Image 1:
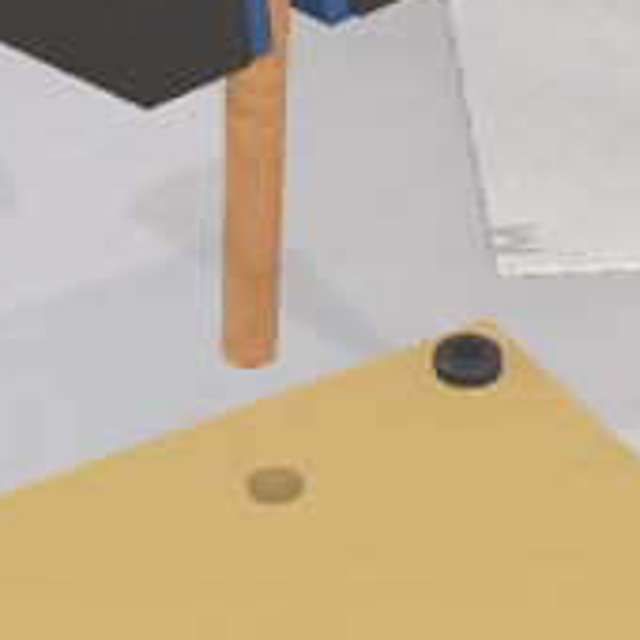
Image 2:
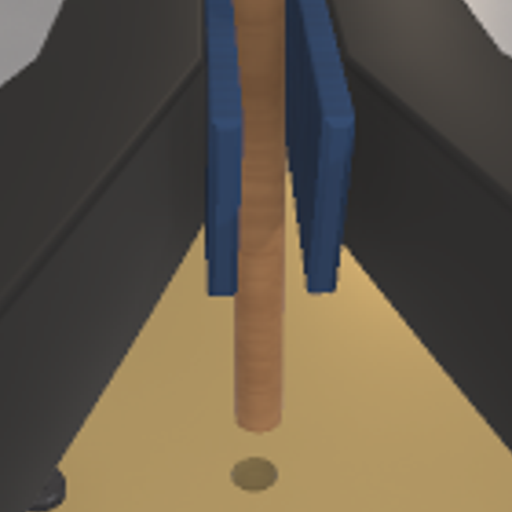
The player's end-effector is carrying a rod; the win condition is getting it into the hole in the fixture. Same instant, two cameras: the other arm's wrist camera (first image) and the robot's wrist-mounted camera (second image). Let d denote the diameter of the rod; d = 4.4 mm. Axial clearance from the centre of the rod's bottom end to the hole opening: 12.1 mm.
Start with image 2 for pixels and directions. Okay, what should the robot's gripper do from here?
Swing the rod's tail end 5.9° toward the camera, pivoting on its tip. Move the rod 2.5 mm away from the camera. Then slide it straight in.
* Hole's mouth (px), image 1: x=275, y=485
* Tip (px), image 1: x=248, y=349
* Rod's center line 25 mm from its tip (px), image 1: x=256, y=84
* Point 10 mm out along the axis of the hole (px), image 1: x=270, y=386
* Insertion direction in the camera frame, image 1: [0.09, 0.81, 0.58]
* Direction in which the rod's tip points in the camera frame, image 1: [0.03, 0.76, 0.65]
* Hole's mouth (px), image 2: x=254, y=474
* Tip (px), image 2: x=258, y=417
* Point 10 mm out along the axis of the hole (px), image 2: x=255, y=412
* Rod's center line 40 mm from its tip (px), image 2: x=257, y=22
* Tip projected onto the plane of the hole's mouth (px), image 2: x=256, y=492
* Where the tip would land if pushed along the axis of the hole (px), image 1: x=255, y=469
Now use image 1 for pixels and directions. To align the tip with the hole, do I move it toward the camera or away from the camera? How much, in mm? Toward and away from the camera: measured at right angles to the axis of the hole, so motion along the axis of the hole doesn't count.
Toward, 2.0 mm
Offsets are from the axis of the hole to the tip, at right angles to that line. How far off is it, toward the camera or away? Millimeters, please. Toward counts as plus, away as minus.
-2.0 mm
